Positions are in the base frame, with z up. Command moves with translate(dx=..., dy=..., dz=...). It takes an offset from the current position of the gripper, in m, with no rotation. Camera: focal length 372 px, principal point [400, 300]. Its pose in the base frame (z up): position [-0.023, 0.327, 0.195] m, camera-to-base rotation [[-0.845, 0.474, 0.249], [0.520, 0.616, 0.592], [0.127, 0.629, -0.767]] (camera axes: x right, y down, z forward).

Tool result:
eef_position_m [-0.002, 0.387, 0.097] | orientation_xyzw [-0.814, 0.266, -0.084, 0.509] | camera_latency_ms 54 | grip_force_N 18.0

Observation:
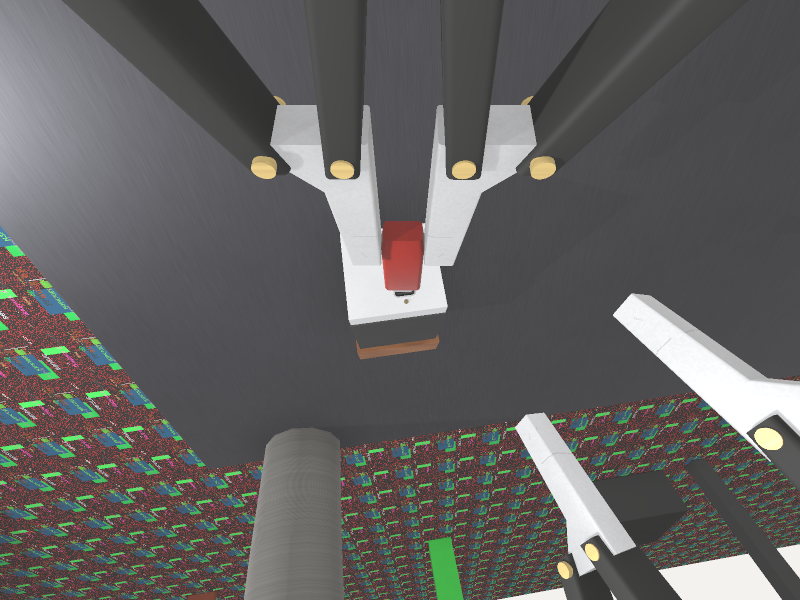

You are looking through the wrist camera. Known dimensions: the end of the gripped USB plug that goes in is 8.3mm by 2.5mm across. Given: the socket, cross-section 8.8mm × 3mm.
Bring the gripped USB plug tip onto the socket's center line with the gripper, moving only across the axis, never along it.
translate(dx=-0.003, dy=-0.001, dz=-0.004)
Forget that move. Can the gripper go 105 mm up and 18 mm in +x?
translate(dx=0.018, dy=0.000, dz=0.105)
